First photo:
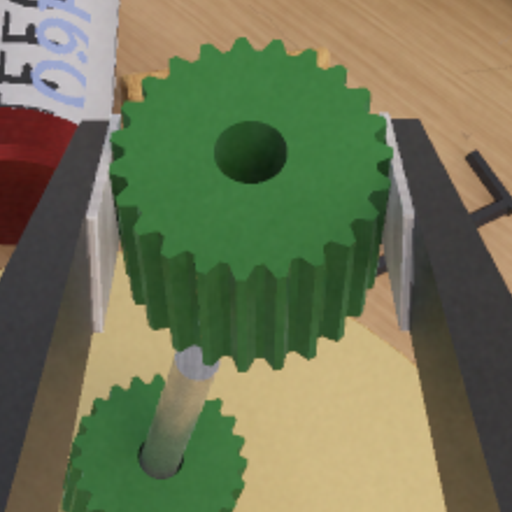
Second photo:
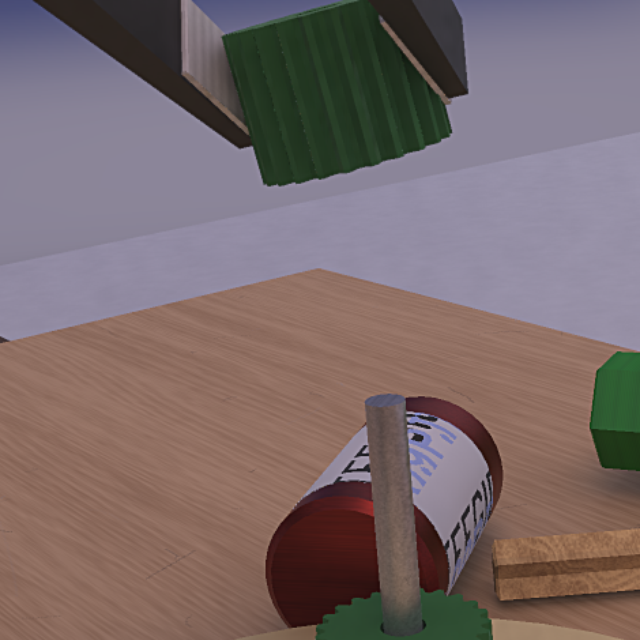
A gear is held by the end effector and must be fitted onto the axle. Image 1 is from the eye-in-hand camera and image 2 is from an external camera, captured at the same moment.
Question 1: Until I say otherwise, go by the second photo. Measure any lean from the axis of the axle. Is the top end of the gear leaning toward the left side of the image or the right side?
Left side
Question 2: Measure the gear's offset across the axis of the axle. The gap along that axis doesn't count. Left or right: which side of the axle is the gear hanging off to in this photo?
left
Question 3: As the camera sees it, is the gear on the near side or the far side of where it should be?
the near side
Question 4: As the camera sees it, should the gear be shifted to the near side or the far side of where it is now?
the far side
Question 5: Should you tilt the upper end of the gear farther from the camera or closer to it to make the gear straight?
closer
